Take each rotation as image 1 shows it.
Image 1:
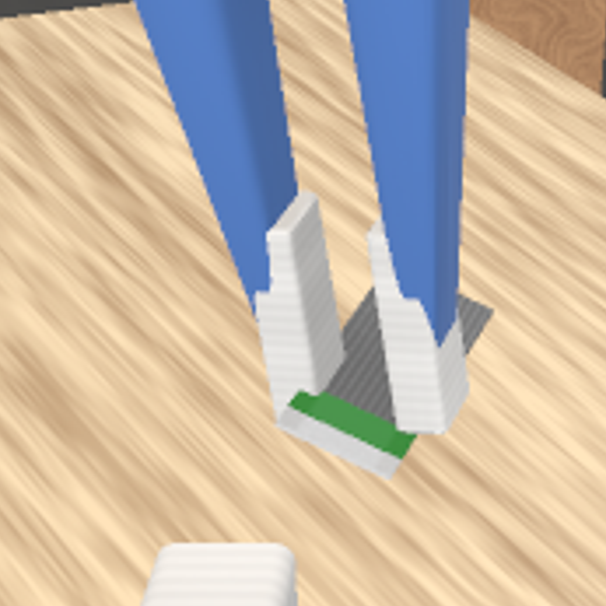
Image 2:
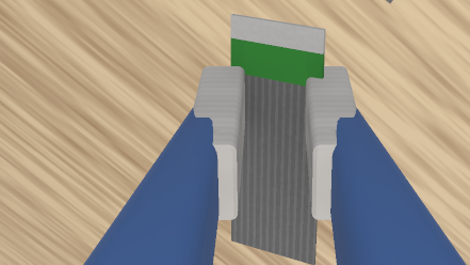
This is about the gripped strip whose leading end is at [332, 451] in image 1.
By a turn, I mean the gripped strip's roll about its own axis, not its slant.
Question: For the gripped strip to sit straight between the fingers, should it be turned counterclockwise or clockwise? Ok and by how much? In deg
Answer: 25° counterclockwise
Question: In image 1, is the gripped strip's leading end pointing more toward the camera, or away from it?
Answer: toward
